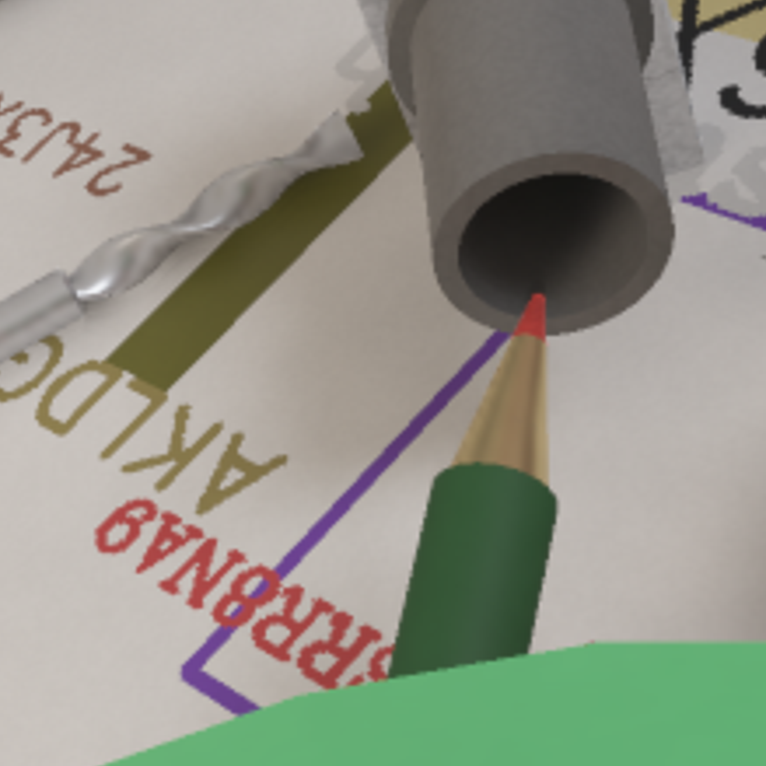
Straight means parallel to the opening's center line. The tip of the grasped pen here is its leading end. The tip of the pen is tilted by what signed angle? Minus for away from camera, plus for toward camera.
+8.8°
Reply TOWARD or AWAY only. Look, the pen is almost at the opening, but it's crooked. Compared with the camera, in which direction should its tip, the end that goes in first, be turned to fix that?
AWAY
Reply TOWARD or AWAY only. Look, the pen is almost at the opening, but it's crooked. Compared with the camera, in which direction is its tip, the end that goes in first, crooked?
TOWARD
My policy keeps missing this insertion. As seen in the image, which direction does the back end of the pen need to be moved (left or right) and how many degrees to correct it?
Right, 17.1 degrees
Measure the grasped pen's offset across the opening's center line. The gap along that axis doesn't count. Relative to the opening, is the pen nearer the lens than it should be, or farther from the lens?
Nearer
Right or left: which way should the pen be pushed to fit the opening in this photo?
It should be pushed to the right.
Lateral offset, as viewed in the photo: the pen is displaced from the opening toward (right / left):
Left
